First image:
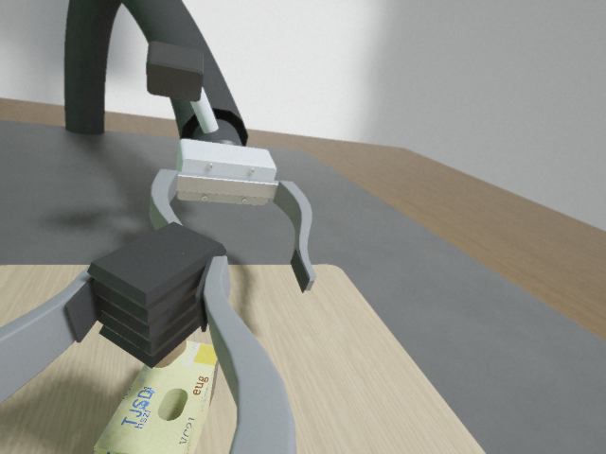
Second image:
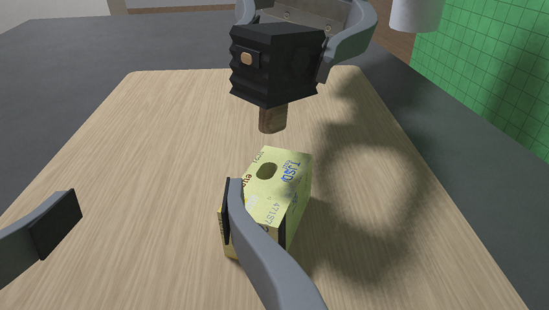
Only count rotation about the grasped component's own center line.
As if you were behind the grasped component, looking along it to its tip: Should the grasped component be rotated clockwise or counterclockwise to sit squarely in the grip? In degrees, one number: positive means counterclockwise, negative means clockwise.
33

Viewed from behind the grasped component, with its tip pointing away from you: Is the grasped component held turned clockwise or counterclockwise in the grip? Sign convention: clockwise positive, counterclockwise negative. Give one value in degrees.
33
